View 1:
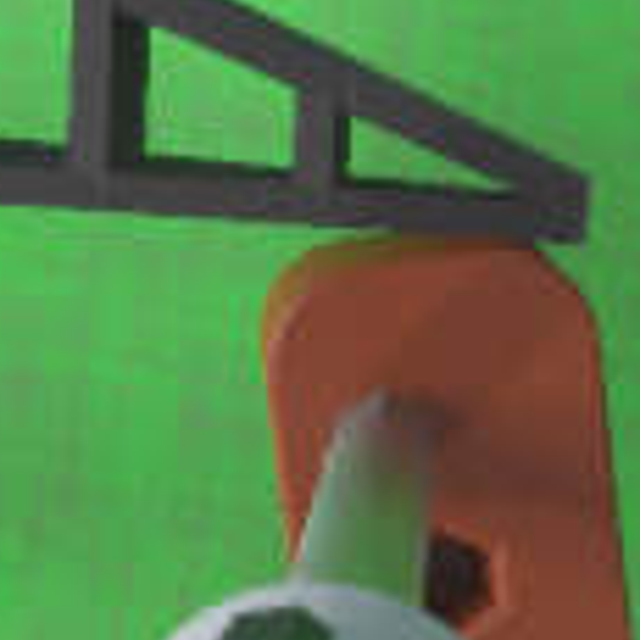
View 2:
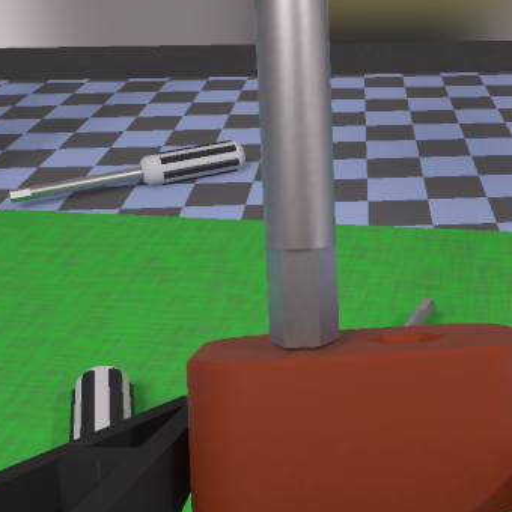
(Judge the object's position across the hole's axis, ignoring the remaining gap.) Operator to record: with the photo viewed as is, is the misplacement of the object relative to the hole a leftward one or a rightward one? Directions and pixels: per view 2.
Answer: Leftward
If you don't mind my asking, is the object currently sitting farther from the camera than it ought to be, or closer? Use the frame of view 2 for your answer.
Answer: closer
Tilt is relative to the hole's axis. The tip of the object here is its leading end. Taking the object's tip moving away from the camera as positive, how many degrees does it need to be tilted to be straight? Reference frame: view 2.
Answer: -7°
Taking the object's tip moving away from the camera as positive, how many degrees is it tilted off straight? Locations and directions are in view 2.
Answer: 7°
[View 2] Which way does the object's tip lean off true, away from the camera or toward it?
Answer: Away
